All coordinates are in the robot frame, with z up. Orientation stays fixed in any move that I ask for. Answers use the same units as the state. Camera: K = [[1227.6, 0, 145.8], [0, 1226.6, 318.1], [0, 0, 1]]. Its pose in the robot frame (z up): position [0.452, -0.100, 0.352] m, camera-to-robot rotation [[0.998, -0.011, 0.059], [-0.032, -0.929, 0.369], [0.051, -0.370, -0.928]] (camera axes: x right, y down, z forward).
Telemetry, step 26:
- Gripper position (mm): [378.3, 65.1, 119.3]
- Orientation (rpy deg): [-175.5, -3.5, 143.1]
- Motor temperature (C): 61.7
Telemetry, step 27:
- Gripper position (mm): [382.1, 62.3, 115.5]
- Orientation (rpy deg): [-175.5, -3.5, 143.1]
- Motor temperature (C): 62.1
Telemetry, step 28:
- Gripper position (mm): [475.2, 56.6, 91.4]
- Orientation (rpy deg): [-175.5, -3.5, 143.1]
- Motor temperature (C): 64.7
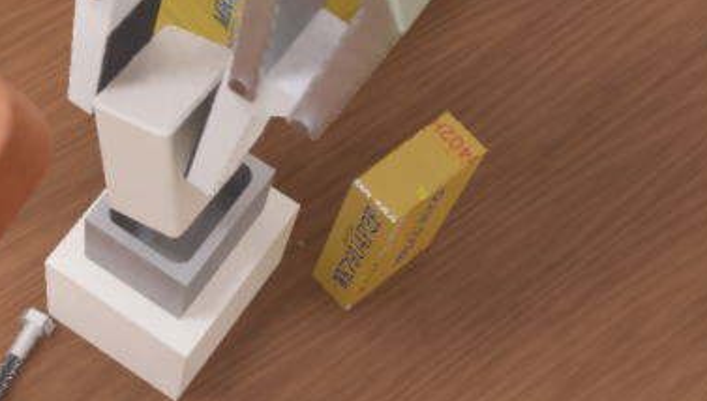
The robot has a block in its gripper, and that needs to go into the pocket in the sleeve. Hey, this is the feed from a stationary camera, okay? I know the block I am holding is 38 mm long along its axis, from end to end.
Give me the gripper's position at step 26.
[378.3, 65.1, 119.3]

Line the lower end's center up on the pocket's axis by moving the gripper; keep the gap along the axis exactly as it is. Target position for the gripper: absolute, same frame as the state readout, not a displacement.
[476.9, 56.4, 91.4]

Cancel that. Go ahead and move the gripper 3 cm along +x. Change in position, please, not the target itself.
[30.0, 0.0, 0.0]
